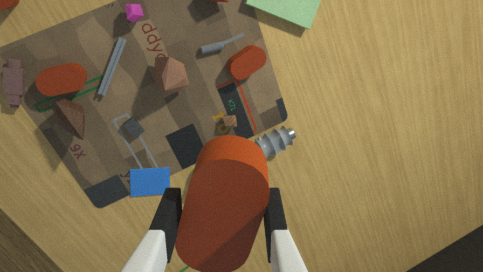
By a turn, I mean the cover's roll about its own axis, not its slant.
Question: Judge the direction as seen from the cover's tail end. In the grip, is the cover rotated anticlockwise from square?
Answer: no
